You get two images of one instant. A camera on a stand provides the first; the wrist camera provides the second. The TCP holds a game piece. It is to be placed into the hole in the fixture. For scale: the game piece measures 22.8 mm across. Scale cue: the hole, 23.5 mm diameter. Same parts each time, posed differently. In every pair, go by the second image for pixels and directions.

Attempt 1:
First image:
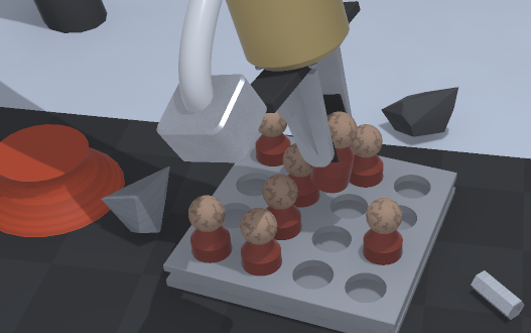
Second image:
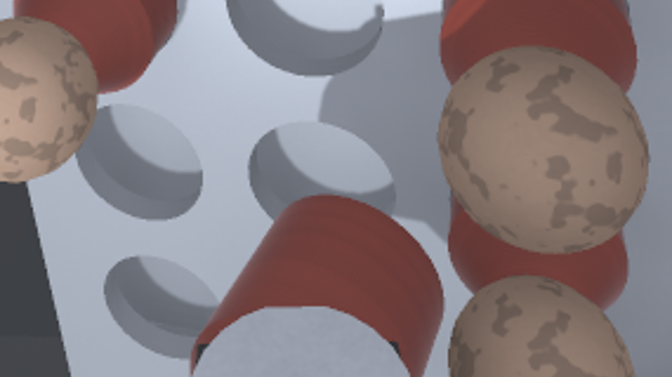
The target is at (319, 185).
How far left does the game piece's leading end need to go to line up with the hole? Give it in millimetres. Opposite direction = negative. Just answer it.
7.4
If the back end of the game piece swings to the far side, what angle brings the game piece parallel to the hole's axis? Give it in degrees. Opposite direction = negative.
1
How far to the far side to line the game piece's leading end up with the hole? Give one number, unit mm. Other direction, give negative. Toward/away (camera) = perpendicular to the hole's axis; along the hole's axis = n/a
9.6
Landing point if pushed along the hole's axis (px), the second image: (379, 152)

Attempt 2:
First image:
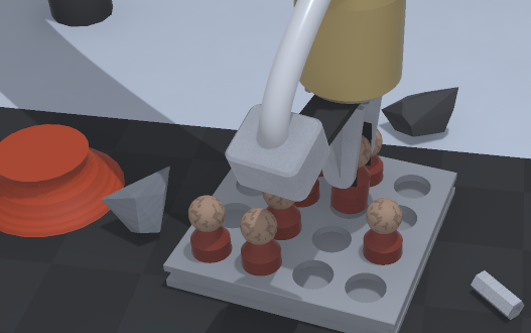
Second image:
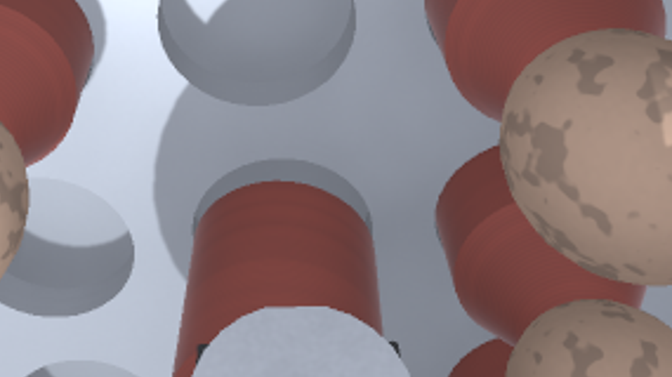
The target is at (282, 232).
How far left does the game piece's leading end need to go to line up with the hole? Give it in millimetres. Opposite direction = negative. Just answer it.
0.0
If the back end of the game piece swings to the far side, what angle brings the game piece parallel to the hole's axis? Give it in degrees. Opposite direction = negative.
-1
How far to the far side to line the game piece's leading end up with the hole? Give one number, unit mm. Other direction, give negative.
0.3
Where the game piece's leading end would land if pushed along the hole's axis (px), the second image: (282, 231)

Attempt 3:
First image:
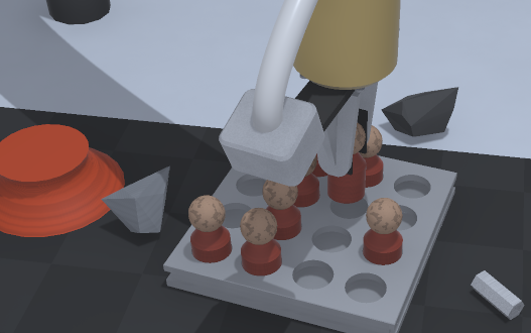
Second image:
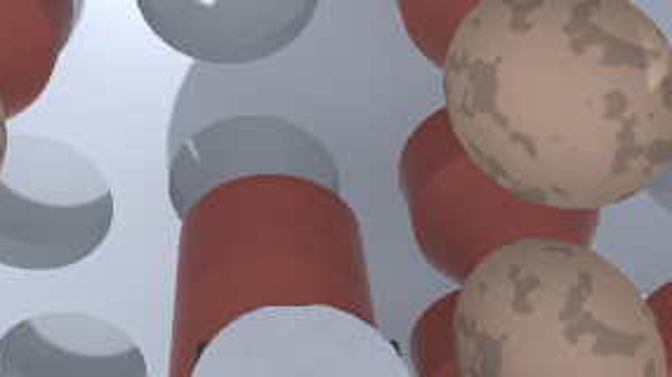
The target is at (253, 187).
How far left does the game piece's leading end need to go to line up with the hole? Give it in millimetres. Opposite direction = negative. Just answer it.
2.0
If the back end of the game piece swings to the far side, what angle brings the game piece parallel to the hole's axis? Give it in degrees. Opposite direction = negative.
-4
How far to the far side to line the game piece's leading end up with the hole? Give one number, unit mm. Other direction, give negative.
0.2
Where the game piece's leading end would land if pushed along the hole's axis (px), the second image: (268, 186)

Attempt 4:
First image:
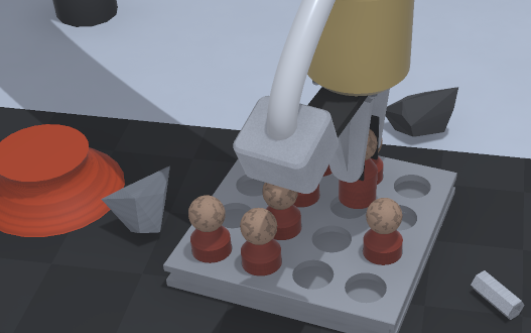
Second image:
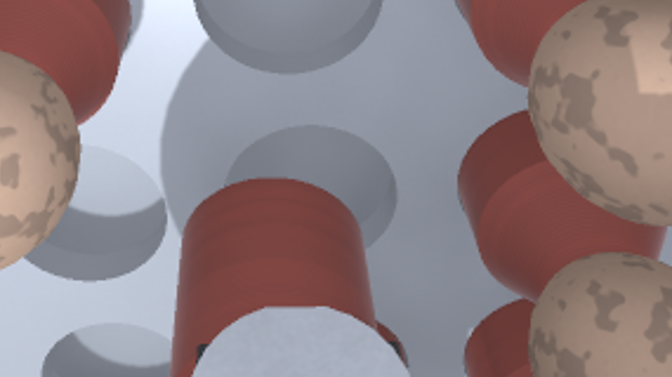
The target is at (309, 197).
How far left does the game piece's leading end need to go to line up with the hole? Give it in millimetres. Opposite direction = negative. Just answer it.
-5.3
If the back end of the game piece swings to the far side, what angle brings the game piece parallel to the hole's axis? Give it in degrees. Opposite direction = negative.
-3
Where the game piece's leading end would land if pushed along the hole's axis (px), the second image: (270, 197)

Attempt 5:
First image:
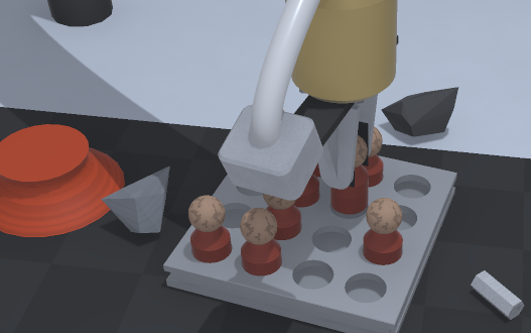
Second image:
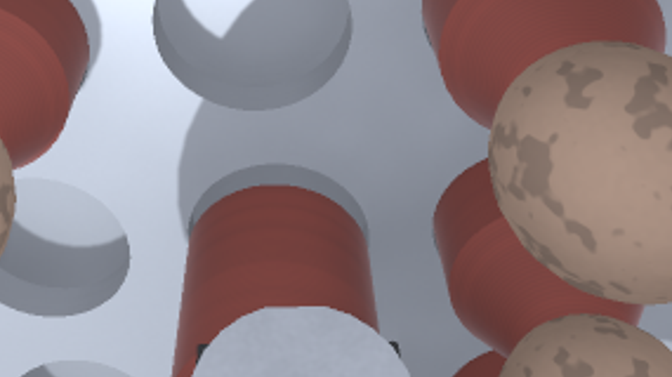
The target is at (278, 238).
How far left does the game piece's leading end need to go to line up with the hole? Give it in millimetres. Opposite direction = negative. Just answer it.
-0.1
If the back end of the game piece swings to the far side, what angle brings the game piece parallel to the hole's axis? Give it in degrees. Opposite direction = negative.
0
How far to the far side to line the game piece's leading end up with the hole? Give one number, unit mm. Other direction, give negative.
-0.2
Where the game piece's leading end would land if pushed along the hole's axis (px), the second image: (277, 239)
